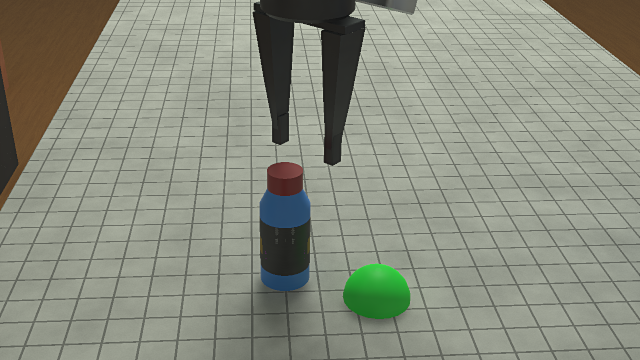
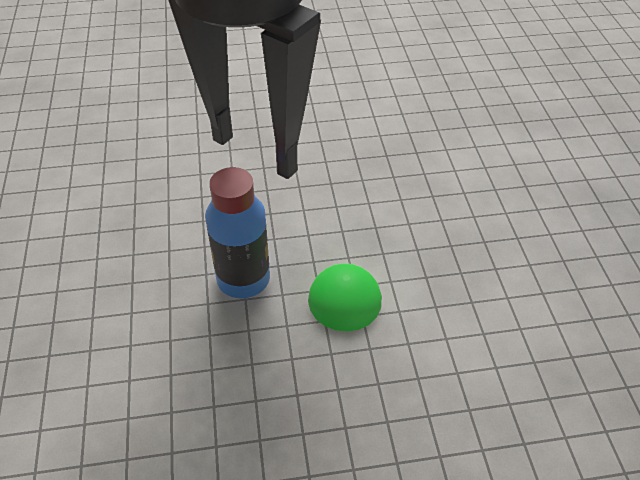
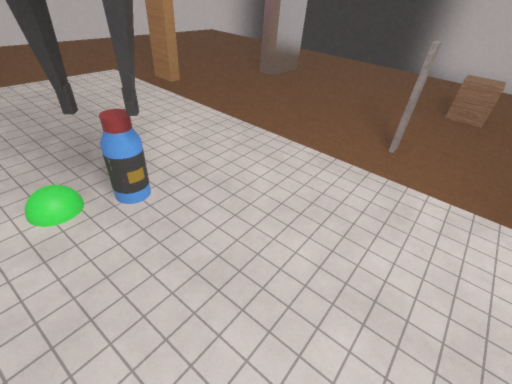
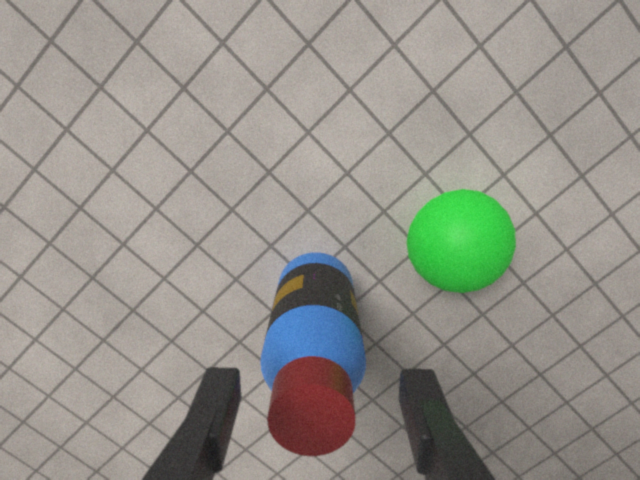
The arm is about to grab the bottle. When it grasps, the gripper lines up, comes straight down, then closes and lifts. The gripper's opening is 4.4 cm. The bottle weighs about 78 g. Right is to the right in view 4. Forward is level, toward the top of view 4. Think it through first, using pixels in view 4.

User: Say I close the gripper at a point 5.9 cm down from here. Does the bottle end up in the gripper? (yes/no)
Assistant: Open fingertips: [267, 291] and [374, 292]
Their height above the table: 5.0 cm
Way in: clear.
The fingers overlap it by 2.6 cm from their tips.
They only catch its edge, so the first finger pushes it aside.
Answer: no
